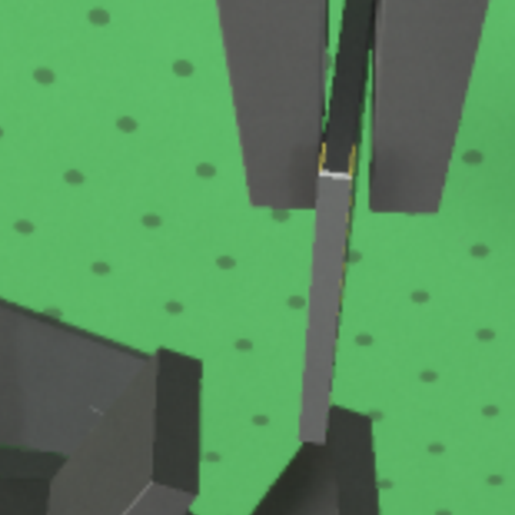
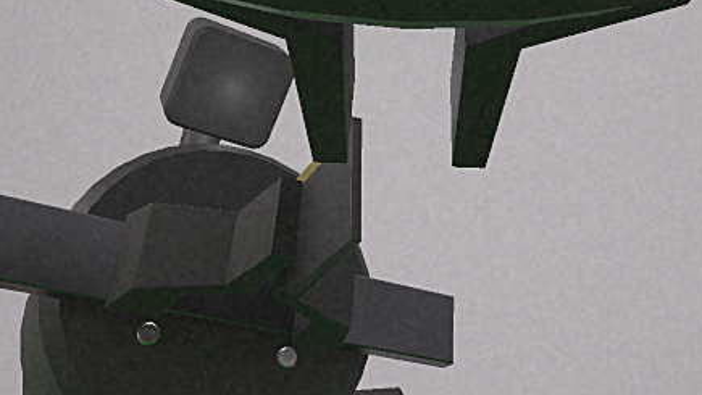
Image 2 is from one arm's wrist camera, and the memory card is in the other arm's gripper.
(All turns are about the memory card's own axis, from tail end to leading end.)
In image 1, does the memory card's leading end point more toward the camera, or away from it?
Away
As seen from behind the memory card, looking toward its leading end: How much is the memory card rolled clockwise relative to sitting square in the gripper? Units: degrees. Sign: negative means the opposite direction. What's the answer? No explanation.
4
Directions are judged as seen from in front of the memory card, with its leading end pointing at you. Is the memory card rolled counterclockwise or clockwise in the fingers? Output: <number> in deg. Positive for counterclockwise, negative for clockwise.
4
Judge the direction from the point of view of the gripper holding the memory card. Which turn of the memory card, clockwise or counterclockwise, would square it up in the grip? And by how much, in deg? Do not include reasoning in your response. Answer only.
Counterclockwise, 4 degrees
